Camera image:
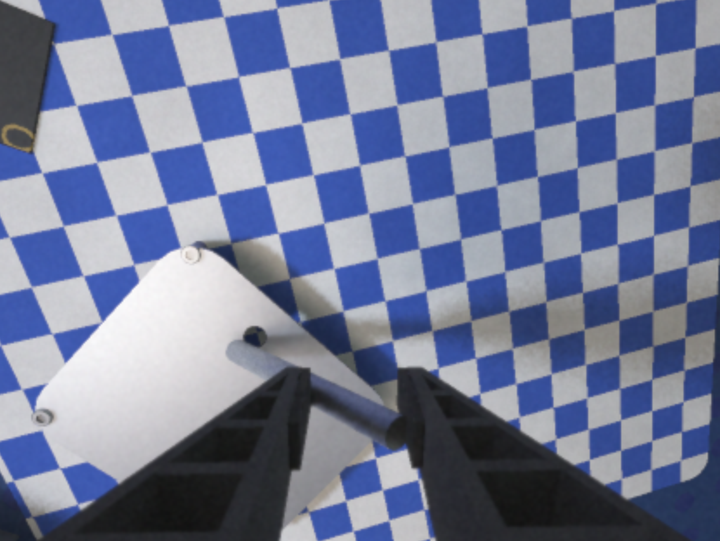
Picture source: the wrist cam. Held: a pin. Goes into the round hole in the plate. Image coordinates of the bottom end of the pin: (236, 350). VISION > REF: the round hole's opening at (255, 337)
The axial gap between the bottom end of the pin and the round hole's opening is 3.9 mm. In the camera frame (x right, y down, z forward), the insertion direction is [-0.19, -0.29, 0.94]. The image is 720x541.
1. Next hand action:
Swing the pin's tail end 29° left and 8° away from the camera, pivoting on its tip. Move the pin 5.1 mm right and 4.5 mm towards the camera. Then push it straight in.
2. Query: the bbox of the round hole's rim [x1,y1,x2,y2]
[243, 325, 267, 348]
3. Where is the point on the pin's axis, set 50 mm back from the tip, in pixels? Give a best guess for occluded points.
(327, 397)
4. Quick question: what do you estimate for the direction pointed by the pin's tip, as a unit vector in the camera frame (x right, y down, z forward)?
[-0.65, -0.21, 0.73]
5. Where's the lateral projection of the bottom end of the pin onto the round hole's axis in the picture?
(254, 340)
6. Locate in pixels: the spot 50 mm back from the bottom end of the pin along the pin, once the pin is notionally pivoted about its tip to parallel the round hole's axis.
(221, 421)
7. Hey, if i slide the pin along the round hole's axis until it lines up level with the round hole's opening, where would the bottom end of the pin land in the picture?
(237, 347)
